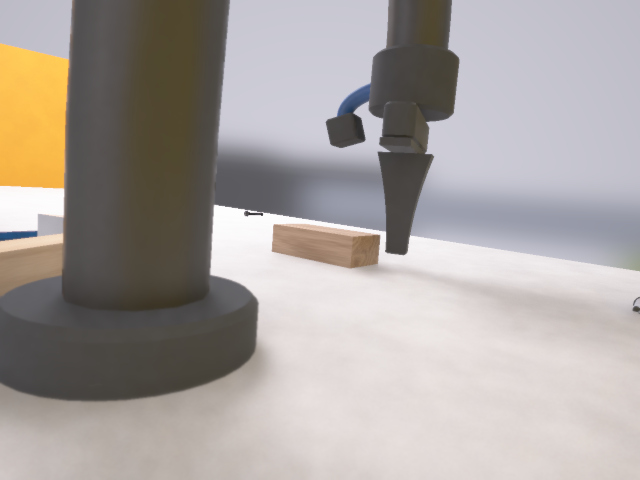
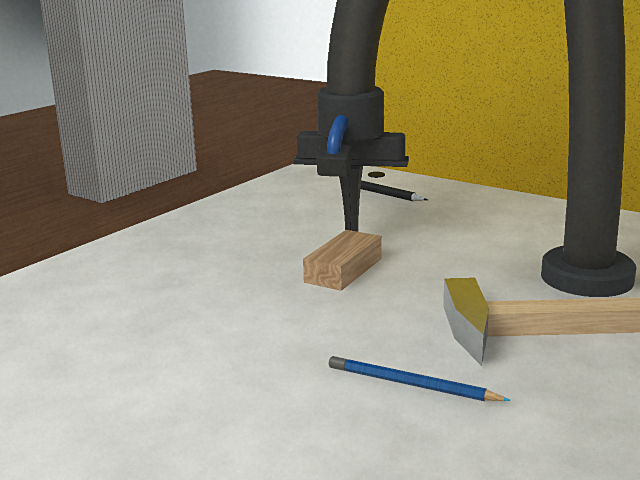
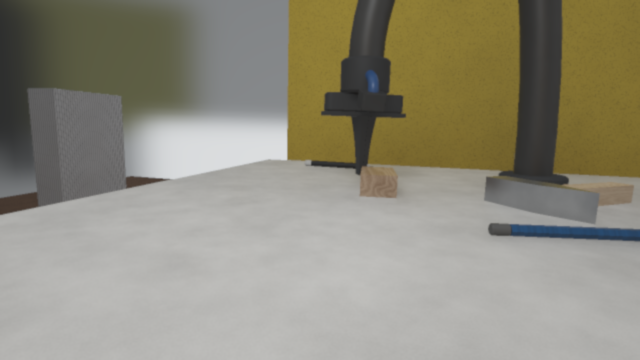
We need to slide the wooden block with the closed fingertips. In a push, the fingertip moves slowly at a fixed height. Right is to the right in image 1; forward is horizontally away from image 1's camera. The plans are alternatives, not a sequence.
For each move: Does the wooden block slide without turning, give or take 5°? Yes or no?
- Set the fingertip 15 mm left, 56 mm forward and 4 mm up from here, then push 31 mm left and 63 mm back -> No
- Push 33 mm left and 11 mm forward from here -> Yes
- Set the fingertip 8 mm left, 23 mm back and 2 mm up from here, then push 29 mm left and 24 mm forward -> Yes
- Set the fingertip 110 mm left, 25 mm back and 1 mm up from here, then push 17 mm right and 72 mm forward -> No
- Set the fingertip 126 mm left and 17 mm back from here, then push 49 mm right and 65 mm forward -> No
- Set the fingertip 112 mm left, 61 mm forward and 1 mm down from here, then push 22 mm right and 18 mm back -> Yes
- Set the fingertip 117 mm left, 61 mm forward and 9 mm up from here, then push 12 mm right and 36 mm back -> No
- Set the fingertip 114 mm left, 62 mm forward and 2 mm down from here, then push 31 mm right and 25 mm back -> Yes
